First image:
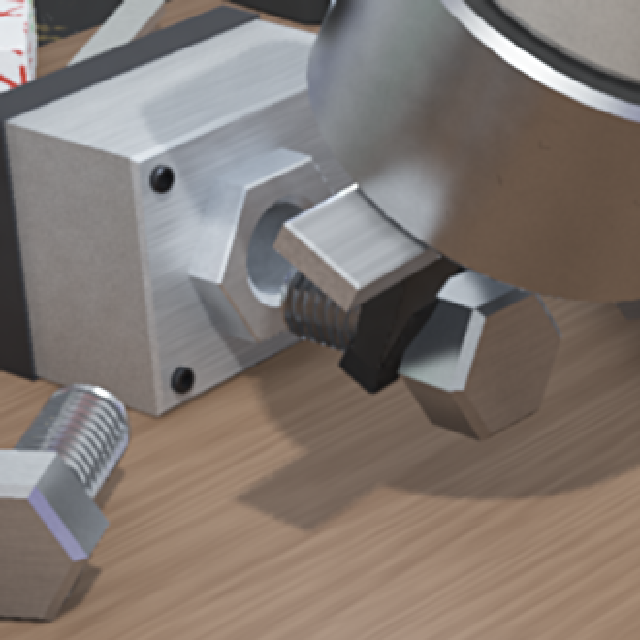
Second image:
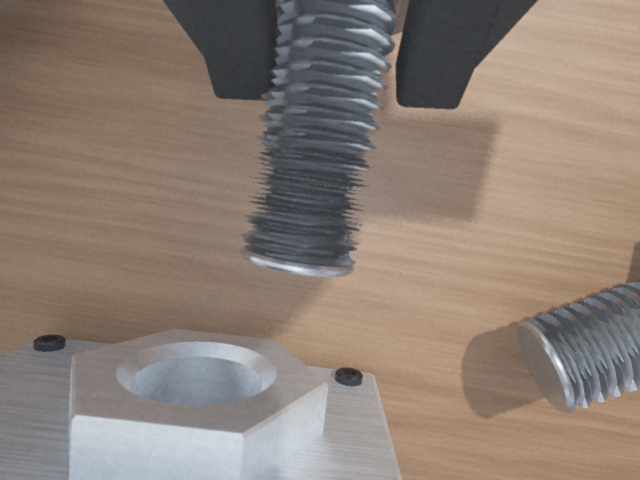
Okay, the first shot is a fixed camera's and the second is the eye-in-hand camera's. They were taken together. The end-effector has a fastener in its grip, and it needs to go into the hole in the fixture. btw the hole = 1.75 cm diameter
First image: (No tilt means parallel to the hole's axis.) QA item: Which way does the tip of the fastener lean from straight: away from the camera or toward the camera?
The tip leans 3° away from the camera.
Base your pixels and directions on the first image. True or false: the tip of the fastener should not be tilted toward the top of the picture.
True
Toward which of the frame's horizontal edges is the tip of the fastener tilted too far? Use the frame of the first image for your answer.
Toward the top edge
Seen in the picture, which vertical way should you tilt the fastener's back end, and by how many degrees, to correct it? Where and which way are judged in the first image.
Up, 2°
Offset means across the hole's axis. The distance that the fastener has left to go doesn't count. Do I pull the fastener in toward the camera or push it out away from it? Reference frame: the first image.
Push it out away from the camera, 10 mm.
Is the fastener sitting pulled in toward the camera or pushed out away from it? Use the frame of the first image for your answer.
Pulled in toward the camera, 10 mm.
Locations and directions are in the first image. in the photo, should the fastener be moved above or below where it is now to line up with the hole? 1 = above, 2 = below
1
